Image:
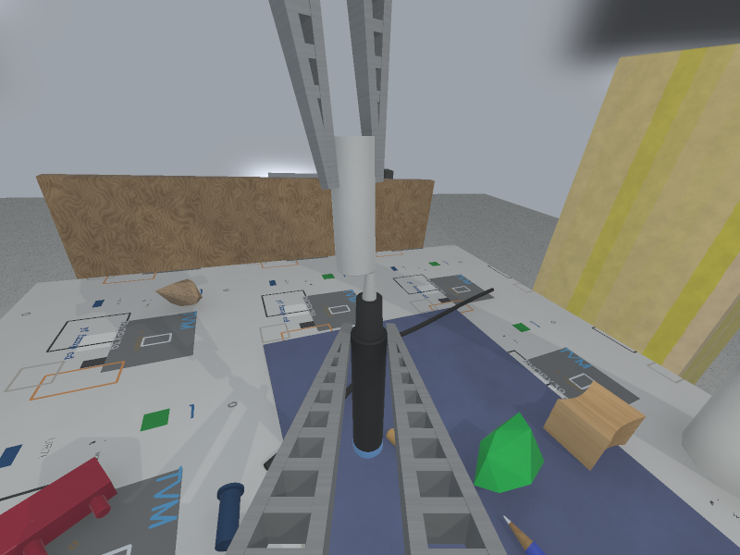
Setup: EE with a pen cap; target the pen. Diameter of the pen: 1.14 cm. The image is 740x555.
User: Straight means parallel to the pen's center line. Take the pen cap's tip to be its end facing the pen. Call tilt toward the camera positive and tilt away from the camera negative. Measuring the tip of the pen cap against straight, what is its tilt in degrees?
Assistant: +3°

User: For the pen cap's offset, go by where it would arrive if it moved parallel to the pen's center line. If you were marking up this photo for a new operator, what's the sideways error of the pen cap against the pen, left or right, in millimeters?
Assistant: Left, 5.1 mm
